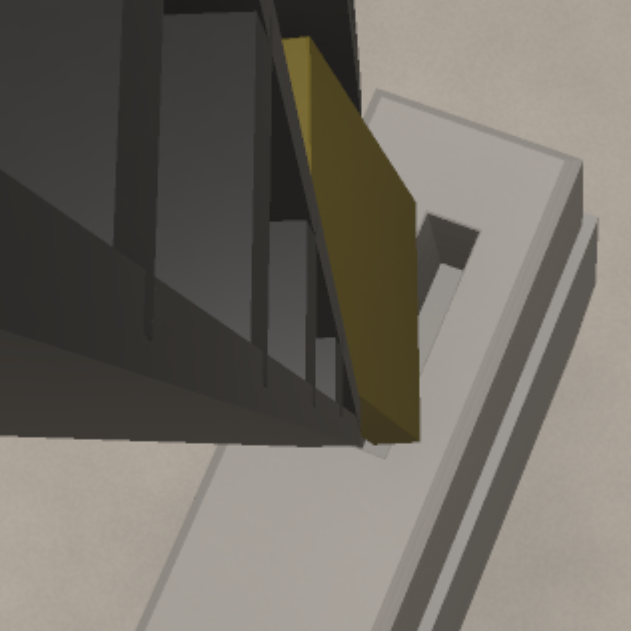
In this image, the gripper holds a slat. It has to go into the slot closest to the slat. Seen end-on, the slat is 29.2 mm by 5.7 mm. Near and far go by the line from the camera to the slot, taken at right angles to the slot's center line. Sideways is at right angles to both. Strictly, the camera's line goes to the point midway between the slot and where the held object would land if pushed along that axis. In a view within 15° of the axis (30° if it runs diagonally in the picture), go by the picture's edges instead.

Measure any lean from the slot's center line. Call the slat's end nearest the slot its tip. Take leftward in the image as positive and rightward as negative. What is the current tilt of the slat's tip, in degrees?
-8°
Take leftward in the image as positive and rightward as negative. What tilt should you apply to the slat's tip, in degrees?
8°
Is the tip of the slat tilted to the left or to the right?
The tip is tilted to the right.
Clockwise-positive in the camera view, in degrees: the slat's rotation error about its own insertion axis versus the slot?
-23°
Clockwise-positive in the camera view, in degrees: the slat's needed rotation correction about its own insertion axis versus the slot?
23°
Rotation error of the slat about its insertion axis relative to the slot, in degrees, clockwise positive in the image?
-23
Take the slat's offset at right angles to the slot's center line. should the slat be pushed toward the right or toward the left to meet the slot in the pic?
toward the right
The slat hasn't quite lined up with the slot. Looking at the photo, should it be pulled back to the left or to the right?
It should be pulled back to the right.
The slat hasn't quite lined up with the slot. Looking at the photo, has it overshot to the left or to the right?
It has overshot to the left.
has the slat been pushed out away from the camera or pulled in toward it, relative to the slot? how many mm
pushed out away from the camera, 1 mm
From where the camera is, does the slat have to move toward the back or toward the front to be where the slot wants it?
front
